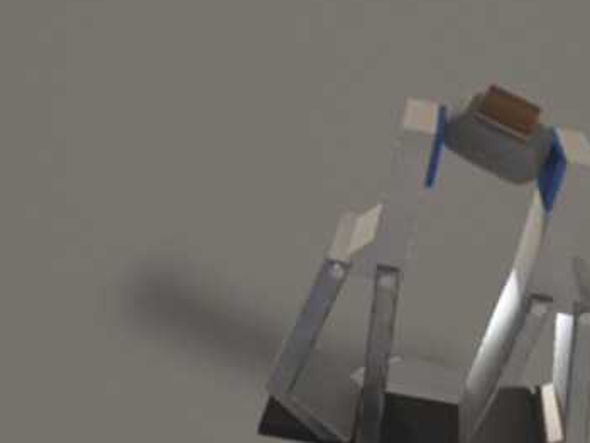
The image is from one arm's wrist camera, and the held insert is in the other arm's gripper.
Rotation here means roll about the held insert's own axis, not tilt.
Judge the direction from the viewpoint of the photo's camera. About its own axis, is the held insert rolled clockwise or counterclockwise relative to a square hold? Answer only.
Clockwise
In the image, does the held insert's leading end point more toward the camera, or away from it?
Toward
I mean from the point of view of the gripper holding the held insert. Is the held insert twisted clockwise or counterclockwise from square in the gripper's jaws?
Counterclockwise
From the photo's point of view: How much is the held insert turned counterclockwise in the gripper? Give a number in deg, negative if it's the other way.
-17.7
